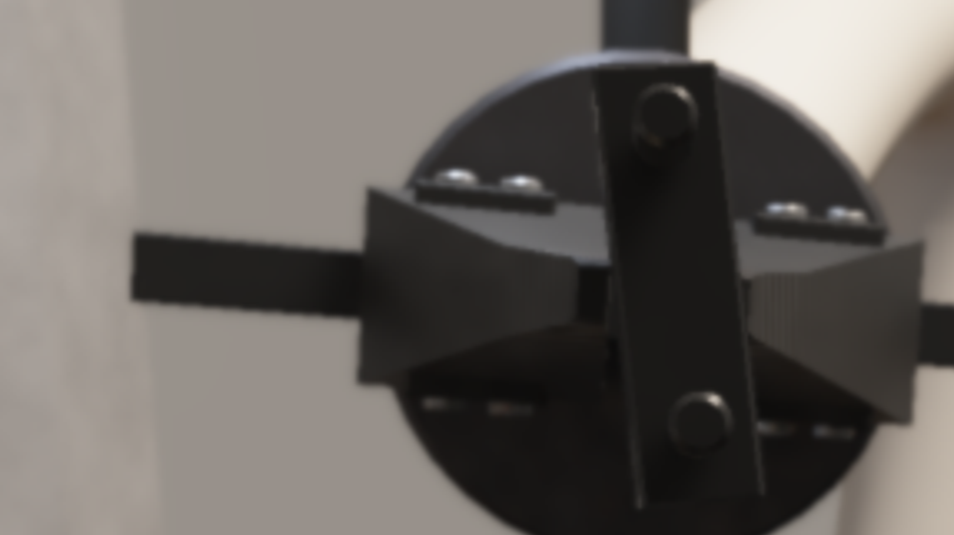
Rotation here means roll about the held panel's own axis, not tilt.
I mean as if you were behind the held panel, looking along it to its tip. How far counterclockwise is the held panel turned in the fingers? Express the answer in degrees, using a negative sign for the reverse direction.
-10

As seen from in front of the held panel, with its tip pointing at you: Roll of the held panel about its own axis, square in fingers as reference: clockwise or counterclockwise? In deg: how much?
10° counterclockwise

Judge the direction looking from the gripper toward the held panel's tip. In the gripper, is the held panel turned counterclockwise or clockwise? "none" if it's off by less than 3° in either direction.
clockwise
